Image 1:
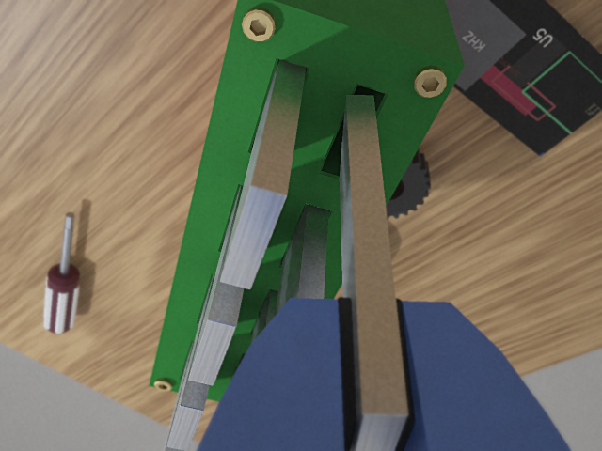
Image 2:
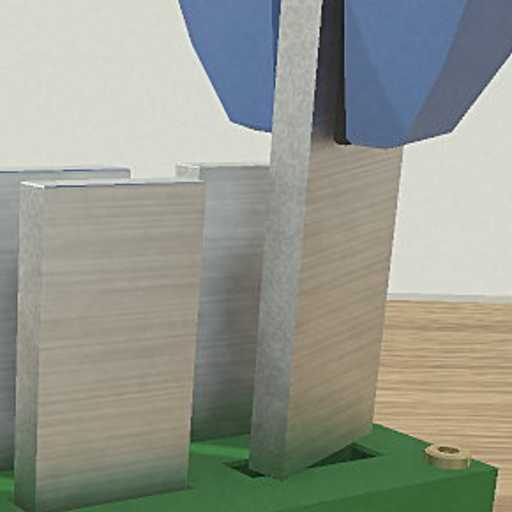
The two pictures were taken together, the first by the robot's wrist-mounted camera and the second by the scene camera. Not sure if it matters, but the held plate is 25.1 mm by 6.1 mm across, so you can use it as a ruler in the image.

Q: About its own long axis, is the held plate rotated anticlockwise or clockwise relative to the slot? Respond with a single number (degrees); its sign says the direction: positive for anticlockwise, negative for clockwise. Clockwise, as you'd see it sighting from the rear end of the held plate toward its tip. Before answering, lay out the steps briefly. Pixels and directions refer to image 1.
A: Across its tip, its midline runs from [342, 138] to [368, 139]
Matched to the slot, that would run from [343, 135] to [367, 142]
So it's rolled about 17° anticlockwise
=> 17

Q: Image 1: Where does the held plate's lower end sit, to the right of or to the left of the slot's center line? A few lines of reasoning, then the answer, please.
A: Tip at [355, 139], slot at [351, 136]
Gap along the axis ≈ 1.5 mm
Pushed straight in, it lands at [355, 135]
Its miss has a component of 4.1 px to the right
Scale that way ≈ 4.21 px/mm
Offset = 4.1 / 4.21 = 1.0 mm
=> Right

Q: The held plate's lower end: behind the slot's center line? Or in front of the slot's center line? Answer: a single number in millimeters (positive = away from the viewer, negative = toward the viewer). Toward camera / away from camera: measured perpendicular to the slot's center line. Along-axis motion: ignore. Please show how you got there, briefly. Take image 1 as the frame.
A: Image 1: tip at [355, 139], slot at [351, 136]
Image 2: tip at [311, 451], slot at [304, 459]
Let g be the gap along the axis, d the offset away from image 1's camera, and s the offset to the right in image 1
s ≈ 1.0 mm
In image 1 it looks 0.7 mm out along the axis: 0.55 g + 0.84 d - 0.01 s = 0.7
In image 2 it looks 1.3 mm out along the axis: 0.95 g - 0.26 d - 0.14 s = 1.3
Solving: g = 1.5 mm, d = -0.1 mm
=> -0.1

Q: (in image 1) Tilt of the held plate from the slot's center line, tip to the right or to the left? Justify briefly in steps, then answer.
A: Tip at [355, 139]
50 mm back along its center line: [366, 321]
If it were straight, that would be at [353, 303]
The difference has a component of 13.6 px to the right
At about 5.8 px/mm, that's 13.6 / 5.8 = 2.3 mm
Its rear end leans asin(2.3 / 50) = 3° that way, so its tip points to the left
=> Left

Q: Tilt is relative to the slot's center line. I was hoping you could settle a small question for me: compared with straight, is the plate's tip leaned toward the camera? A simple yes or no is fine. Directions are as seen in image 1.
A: Yes

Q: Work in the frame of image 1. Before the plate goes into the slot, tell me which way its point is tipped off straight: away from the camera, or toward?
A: Toward
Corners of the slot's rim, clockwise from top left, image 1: [357, 86], [385, 95], [345, 179], [321, 172]
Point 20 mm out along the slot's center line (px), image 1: [350, 188]
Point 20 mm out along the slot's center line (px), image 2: [316, 333]
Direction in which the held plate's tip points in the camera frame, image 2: [0.00, 0.91, 0.41]
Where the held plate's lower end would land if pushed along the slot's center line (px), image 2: [310, 460]

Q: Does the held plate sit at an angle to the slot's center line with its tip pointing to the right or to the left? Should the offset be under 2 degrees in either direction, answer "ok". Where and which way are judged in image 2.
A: ok

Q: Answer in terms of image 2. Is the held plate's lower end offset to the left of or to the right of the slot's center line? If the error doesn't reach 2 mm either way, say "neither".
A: neither

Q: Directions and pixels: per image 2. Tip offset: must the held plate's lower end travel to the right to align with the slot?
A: No
